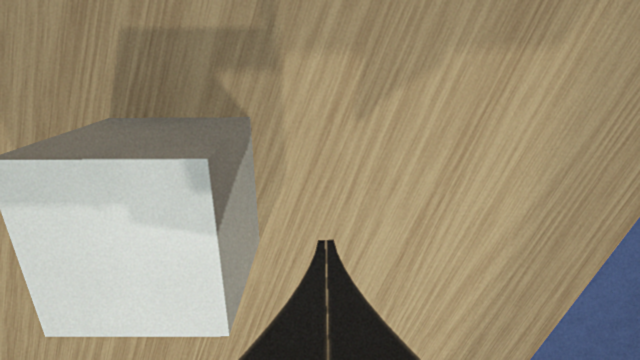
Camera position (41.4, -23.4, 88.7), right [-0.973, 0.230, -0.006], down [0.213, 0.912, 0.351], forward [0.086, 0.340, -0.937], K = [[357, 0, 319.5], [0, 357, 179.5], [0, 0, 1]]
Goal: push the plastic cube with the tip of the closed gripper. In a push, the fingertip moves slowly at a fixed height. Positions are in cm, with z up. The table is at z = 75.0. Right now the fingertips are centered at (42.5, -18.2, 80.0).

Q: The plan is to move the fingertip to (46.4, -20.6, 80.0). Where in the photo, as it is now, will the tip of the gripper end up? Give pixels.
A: (163, 200)

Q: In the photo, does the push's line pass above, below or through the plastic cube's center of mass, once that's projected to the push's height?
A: Above it

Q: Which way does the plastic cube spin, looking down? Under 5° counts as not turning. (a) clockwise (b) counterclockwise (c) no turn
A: b
